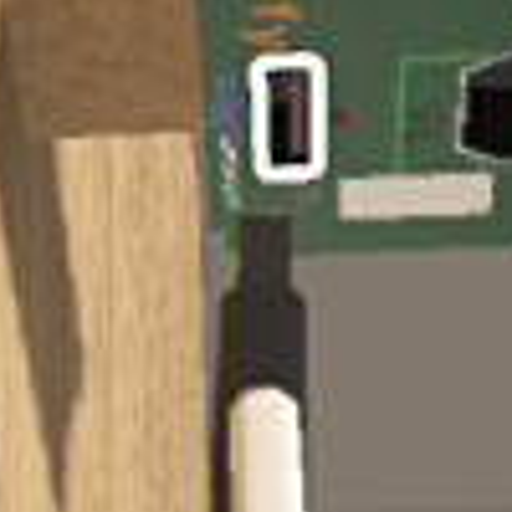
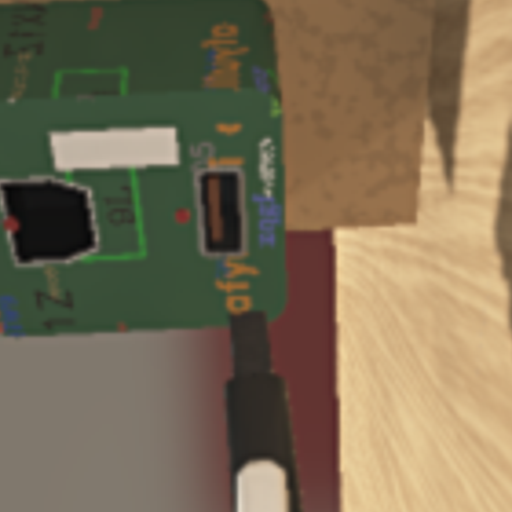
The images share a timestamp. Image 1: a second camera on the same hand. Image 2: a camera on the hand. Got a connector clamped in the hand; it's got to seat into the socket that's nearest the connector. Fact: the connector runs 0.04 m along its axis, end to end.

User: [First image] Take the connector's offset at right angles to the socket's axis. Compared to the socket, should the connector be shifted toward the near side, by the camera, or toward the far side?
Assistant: Toward the far side, 2.0 mm.
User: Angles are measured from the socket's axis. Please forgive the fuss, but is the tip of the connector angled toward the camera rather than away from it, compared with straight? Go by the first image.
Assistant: No
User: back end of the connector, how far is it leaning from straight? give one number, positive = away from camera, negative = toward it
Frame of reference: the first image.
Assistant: -3°
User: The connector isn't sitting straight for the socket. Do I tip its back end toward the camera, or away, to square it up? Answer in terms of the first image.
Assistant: Away
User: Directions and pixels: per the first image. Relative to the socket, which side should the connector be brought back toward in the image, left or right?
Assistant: Right
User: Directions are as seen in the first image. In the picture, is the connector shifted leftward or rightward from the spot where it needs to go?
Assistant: It's shifted leftward.
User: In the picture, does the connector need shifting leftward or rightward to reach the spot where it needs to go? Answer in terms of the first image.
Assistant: It needs shifting rightward.
